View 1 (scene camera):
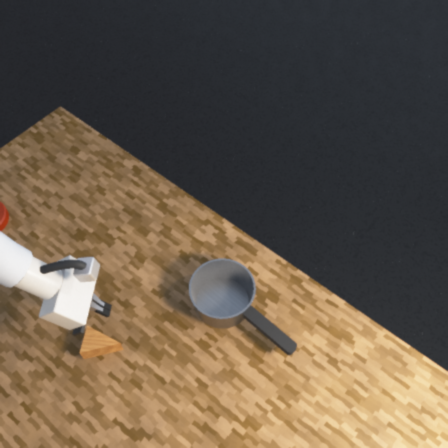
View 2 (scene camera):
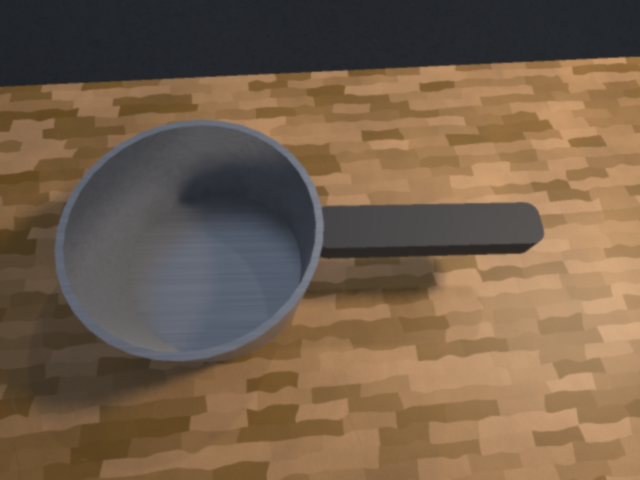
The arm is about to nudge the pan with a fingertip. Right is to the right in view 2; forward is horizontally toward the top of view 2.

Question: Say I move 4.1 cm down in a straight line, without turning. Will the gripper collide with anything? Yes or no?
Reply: No
